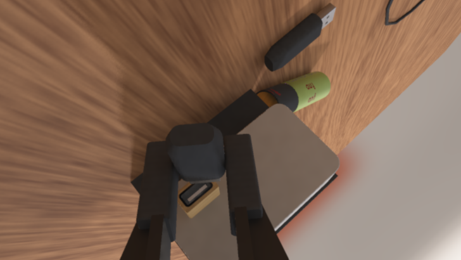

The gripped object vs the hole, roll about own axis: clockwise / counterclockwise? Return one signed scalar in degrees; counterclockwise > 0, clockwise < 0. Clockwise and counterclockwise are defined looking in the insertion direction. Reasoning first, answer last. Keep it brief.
Across its tip, its midline runs from [189, 178] to [219, 175]
Matched to the hole, that would run from [193, 187] to [216, 167]
So it's rolled about 36° clockwise
=> -36
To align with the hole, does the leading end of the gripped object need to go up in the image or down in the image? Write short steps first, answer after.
Tip at [204, 177], hole at [195, 190]
Gap along the axis ≈ 9.7 mm
Pushed straight in, it lands at [206, 183]
Its miss has a component of 7.5 px up in the image
Scale that way ≈ 2.36 px/mm
Offset = 7.5 / 2.36 = 3.2 mm
=> down
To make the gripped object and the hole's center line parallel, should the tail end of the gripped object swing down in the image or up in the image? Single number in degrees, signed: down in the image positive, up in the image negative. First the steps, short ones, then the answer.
Tip at [204, 177]
30 mm back along its center line: [197, 153]
If it were straight, that would be at [197, 153]
The difference has a component of 0.4 px down in the image
At about 2.93 px/mm, that's 0.4 / 2.93 = 0.1 mm
Its tail end leans asin(0.1 / 30) = 0° that way
=> 0
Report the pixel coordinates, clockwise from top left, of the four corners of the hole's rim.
[180, 196], [203, 176], [211, 185], [187, 205]
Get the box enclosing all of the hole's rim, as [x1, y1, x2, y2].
[180, 176, 211, 205]
